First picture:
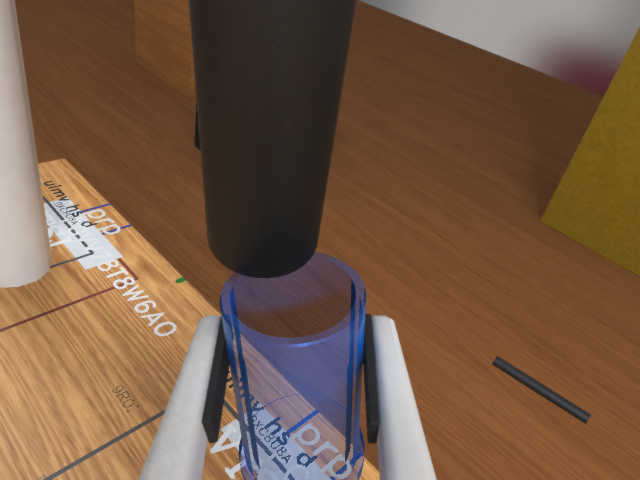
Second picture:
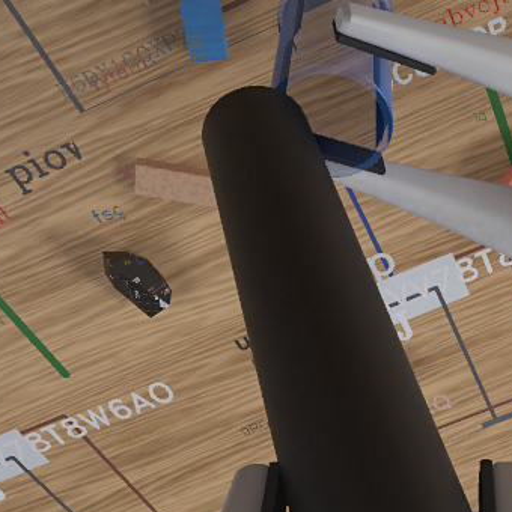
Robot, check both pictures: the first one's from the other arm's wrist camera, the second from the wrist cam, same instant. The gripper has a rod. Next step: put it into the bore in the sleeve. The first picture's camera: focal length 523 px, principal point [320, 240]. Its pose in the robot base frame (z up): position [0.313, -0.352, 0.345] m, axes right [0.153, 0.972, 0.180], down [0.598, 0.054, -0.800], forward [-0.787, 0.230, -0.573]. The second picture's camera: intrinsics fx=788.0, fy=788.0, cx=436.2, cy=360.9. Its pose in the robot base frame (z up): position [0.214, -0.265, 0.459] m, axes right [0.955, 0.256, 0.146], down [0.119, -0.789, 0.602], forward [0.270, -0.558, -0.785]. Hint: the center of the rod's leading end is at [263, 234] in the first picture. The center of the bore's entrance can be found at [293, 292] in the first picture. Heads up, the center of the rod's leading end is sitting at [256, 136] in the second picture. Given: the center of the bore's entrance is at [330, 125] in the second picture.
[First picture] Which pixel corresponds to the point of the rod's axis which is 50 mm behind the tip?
[272, 18]

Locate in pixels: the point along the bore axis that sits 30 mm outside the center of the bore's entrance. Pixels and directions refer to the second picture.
[325, 200]

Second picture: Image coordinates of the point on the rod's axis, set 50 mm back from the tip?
[299, 266]

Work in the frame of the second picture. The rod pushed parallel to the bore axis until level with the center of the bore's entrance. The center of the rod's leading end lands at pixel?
[258, 127]

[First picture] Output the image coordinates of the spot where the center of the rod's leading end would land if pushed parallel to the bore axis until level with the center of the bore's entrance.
[264, 248]

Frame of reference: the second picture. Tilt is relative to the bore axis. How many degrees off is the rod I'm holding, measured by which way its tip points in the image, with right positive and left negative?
-14°

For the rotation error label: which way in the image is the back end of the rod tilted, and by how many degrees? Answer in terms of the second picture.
Right, 14°

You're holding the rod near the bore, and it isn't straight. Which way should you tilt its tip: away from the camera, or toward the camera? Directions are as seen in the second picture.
toward

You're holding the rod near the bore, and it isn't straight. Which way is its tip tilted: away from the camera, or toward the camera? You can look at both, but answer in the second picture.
away
